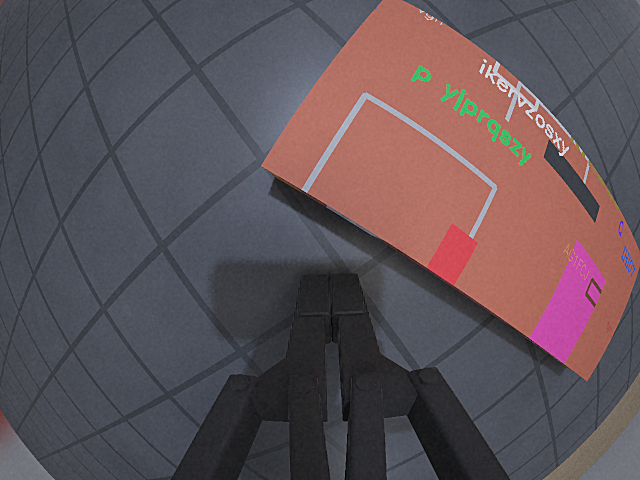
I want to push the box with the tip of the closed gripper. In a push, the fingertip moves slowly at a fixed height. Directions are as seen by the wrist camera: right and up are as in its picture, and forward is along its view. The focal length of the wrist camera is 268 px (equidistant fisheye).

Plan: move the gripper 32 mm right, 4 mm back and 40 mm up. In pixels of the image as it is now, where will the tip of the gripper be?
(415, 183)

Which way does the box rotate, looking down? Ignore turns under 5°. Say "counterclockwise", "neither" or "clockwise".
clockwise
